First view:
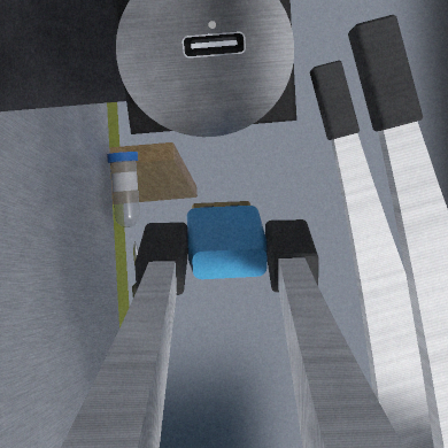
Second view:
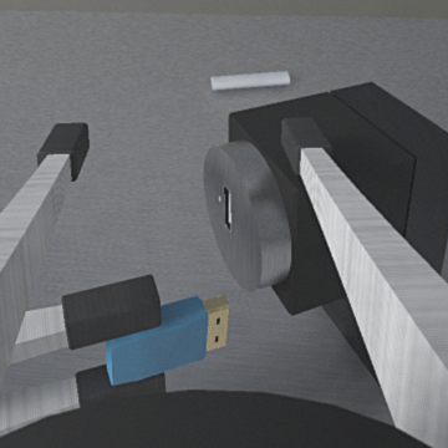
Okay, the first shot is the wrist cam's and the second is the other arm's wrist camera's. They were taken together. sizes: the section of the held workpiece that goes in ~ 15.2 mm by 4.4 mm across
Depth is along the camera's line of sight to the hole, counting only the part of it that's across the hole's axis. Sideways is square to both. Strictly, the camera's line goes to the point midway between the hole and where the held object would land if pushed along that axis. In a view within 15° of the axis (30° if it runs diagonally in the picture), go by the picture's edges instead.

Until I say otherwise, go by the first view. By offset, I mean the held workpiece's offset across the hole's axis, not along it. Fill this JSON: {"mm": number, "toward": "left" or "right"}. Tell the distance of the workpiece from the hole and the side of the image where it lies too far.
{"mm": 1.7, "toward": "right"}
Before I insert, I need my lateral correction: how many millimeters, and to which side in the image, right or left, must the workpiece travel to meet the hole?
1.7 mm, left
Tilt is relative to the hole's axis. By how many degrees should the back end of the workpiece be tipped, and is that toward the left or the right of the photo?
3.2°, toward the left.
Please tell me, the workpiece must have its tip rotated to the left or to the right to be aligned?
To the right.
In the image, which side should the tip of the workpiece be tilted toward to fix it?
Right
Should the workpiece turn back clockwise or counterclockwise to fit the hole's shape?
counterclockwise
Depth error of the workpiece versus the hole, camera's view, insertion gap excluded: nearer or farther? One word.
farther
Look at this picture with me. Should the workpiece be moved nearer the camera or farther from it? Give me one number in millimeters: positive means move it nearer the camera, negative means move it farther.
+39.6 mm
